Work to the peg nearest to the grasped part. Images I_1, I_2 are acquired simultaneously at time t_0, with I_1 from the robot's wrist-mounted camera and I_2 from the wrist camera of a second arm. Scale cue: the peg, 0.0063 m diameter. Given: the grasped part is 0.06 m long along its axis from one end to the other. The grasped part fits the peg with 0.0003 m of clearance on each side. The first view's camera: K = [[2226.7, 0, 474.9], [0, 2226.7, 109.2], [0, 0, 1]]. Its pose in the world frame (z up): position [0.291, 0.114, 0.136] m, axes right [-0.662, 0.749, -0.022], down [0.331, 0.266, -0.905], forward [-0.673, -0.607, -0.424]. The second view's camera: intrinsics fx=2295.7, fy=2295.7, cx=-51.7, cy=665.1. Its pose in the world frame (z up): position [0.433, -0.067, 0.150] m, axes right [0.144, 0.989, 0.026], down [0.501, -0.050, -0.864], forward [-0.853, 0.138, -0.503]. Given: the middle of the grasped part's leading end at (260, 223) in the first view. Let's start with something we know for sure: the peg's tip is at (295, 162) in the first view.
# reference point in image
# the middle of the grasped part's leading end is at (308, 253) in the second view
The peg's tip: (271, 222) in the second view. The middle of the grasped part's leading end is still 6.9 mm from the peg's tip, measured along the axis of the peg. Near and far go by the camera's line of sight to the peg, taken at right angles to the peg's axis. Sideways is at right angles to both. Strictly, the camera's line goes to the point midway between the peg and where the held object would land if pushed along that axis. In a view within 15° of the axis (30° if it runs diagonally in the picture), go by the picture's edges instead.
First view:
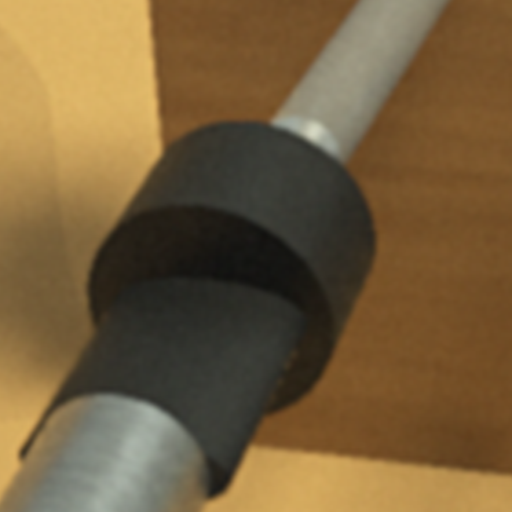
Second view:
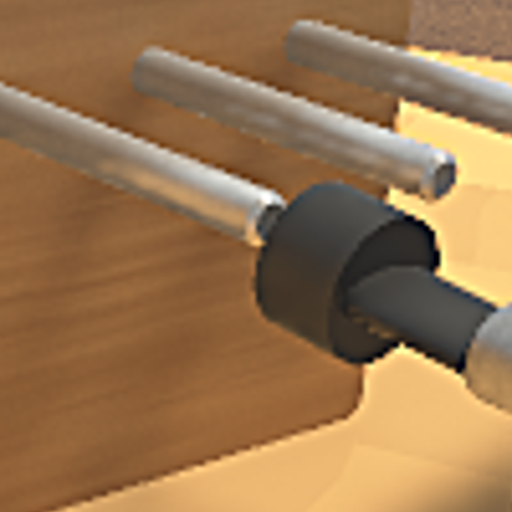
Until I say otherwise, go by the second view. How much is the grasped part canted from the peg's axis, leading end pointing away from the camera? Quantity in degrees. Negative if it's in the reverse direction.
-3
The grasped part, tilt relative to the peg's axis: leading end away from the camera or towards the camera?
Towards
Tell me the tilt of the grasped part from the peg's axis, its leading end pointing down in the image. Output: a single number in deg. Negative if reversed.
-3
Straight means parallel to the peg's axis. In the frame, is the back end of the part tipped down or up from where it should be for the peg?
down
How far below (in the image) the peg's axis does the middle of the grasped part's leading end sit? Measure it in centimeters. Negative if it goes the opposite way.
0.16
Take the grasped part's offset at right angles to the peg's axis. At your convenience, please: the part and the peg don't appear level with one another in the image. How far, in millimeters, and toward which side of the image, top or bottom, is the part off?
Toward the bottom, 1.6 mm
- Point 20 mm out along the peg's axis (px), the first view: (204, 297)
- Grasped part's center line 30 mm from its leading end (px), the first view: (112, 490)
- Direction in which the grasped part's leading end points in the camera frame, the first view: [0.21, -0.48, 0.85]
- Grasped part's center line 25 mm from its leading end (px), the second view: (478, 339)
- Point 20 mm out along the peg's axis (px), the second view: (400, 275)
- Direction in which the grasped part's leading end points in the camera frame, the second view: [-0.61, -0.47, 0.64]
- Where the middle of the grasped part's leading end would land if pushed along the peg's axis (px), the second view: (265, 236)
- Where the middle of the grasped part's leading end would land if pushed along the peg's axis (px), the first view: (289, 180)
